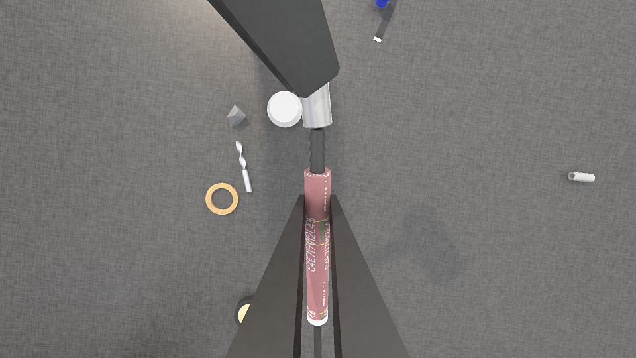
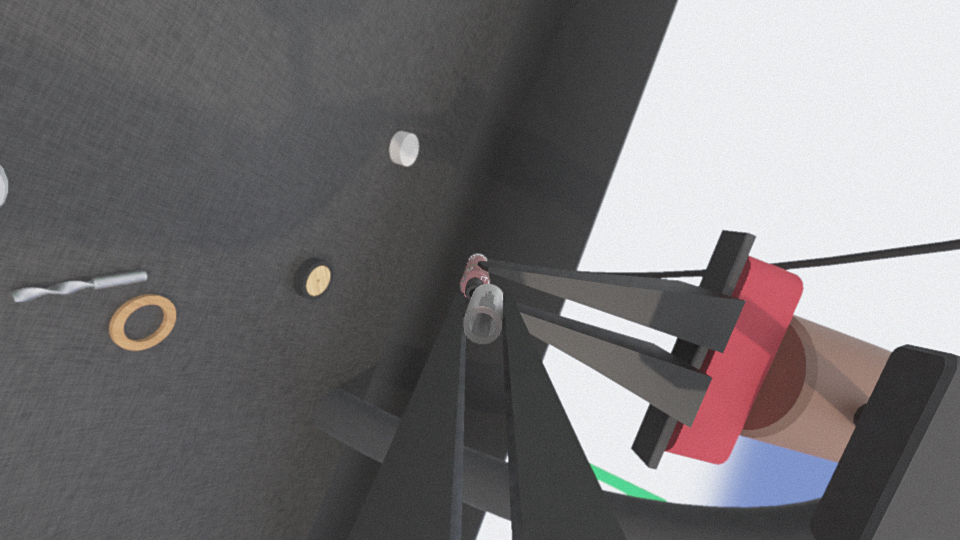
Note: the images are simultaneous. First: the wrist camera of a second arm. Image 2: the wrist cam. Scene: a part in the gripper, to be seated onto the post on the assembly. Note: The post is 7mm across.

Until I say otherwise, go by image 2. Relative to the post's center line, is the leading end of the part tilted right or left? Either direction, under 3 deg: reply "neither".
Right

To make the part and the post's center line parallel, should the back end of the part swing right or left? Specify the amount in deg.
Right, 4 deg

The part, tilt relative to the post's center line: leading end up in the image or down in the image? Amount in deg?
Up, 5 deg

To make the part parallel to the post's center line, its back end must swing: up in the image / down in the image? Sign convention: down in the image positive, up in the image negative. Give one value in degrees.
-5

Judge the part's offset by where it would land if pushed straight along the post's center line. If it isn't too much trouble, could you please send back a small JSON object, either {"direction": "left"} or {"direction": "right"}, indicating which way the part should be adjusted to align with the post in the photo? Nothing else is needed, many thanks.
{"direction": "left"}

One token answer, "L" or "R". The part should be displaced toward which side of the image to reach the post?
L

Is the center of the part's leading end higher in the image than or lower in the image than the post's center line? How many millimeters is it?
Lower, 2 mm

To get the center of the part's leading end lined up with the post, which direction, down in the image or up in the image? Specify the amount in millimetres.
Up, 2 mm

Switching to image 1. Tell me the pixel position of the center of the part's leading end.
(317, 124)

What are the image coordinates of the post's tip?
(317, 128)

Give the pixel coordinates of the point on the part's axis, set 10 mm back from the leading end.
(314, 98)

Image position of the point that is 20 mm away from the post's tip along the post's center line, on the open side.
(317, 77)

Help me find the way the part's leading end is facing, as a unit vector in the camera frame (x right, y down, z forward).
[0.11, 0.90, 0.41]

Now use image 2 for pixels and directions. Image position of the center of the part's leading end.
(488, 299)

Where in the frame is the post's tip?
(474, 293)

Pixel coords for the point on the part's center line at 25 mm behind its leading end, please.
(482, 322)

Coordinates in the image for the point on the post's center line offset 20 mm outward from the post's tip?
(472, 303)

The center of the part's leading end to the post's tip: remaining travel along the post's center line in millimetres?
3 mm

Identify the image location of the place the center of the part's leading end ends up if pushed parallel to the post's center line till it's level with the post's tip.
(487, 298)

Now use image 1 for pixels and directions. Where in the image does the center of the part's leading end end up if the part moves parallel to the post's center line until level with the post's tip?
(317, 132)
